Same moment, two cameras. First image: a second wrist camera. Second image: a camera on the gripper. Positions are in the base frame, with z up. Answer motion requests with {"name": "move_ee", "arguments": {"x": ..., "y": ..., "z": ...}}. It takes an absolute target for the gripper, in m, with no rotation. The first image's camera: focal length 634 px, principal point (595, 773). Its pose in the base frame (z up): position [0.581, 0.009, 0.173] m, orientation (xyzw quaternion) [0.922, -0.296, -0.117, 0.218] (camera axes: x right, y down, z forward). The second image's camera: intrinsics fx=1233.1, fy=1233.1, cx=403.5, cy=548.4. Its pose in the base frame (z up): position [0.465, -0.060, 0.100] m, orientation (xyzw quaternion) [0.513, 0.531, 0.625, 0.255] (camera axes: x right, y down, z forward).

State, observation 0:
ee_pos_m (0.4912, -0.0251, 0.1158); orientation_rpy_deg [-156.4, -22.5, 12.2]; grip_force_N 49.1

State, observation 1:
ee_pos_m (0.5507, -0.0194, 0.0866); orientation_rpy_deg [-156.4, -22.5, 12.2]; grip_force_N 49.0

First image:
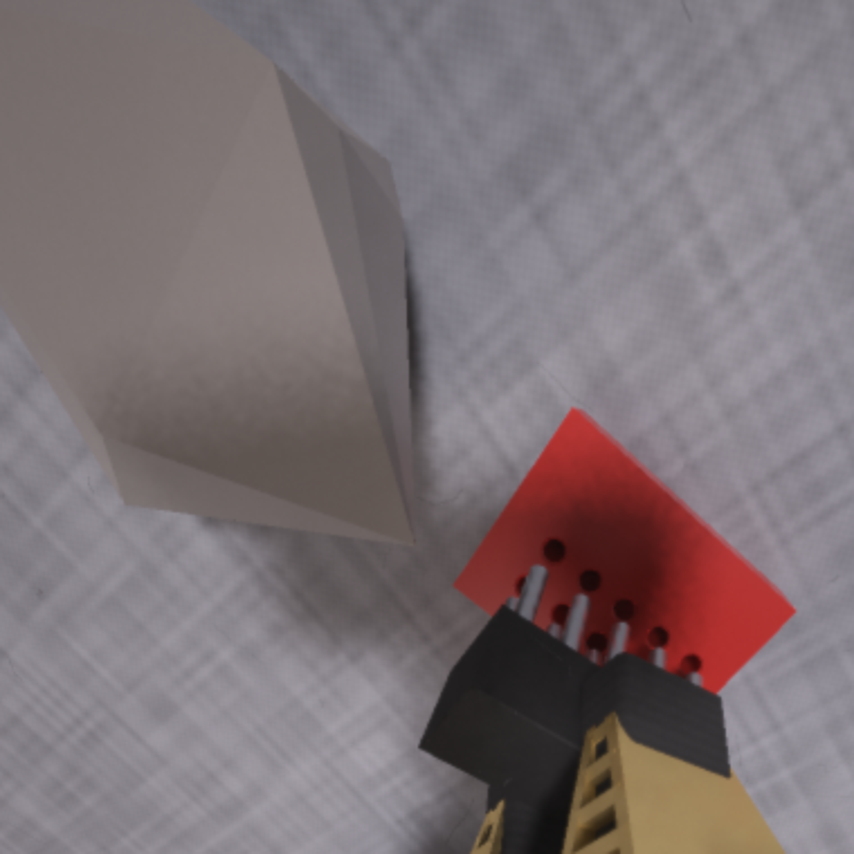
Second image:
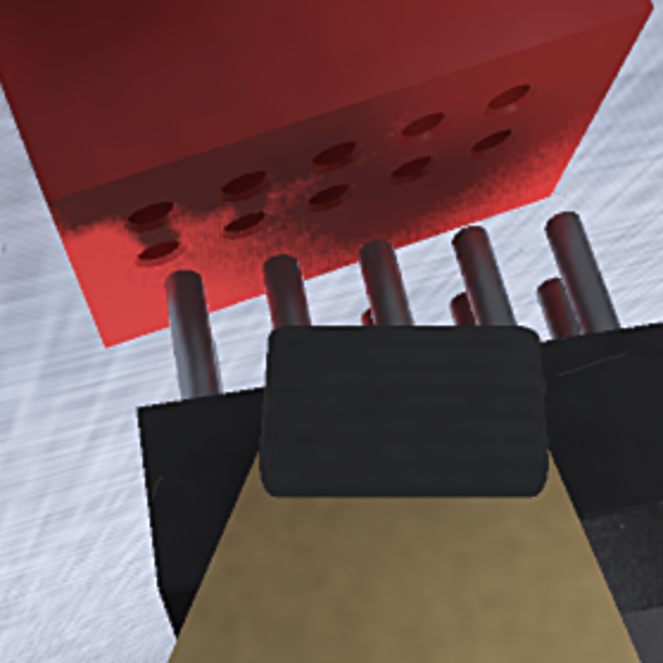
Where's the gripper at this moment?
(0.5507, -0.0194, 0.0866)

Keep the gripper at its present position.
{"name": "move_ee", "arguments": {"x": 0.5507, "y": -0.0194, "z": 0.0866}}

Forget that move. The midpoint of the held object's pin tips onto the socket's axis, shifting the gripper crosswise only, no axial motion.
{"name": "move_ee", "arguments": {"x": 0.5506, "y": -0.0194, "z": 0.0866}}
